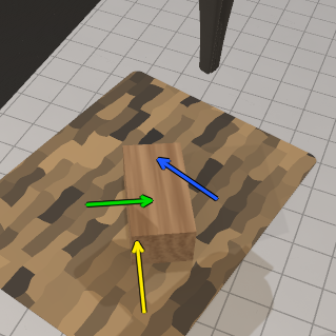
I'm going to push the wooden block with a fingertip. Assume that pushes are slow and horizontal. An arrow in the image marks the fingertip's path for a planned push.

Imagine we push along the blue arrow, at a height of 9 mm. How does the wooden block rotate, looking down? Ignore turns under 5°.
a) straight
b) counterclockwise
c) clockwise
b
